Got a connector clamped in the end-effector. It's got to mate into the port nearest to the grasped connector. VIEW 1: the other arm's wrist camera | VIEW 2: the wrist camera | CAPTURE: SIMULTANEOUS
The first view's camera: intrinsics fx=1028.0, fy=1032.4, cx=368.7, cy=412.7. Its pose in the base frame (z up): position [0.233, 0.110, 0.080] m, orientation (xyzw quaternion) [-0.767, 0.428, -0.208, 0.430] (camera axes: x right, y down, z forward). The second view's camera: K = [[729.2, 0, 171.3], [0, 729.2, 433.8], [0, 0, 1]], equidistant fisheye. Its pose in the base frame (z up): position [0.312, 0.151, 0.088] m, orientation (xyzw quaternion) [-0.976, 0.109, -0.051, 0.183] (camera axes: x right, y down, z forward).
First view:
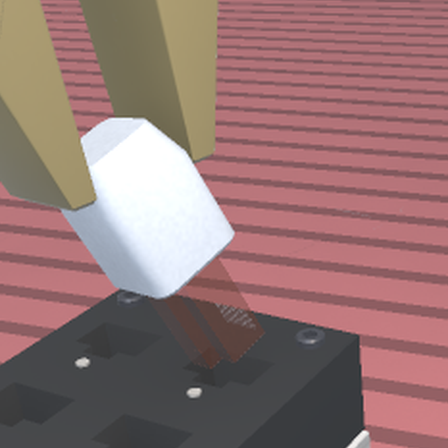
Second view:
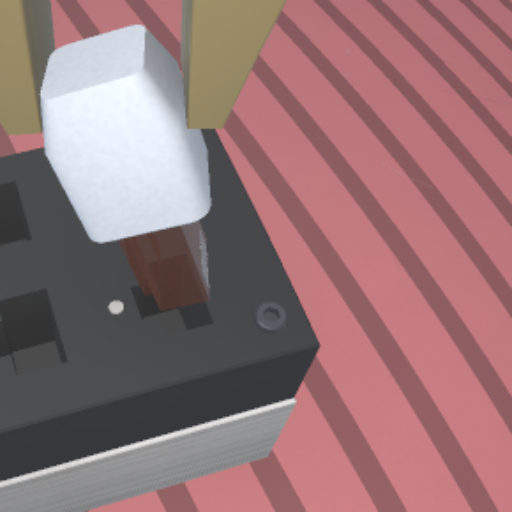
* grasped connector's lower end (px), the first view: [227, 342]
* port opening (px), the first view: [228, 366]
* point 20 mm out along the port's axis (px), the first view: [210, 240]
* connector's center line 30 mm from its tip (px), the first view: [116, 171]
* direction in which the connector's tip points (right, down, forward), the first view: [0.41, 0.70, 0.59]
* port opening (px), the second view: [175, 293]
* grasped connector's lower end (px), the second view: [184, 275]
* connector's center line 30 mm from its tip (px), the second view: [108, 92]
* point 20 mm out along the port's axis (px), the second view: [186, 200]
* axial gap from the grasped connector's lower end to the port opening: 3 mm
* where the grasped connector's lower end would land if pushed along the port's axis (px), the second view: [182, 288]
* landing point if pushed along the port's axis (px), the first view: [230, 361]
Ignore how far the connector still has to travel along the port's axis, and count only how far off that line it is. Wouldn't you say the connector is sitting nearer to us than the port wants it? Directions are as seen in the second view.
No
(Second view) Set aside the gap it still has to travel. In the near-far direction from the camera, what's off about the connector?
It's too far from the camera.
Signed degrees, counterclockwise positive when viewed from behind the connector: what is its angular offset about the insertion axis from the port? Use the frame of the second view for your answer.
-16.7
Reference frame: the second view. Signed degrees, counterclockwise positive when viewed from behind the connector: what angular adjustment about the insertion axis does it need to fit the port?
+16.7
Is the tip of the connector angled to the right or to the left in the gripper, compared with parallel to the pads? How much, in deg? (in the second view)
right, 17.1 degrees
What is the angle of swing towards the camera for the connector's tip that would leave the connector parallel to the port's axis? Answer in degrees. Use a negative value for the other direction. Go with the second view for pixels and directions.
-7.9
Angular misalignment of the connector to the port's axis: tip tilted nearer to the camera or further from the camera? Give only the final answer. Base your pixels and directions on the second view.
nearer
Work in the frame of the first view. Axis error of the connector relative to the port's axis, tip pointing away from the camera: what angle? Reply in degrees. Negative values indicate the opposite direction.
2.8
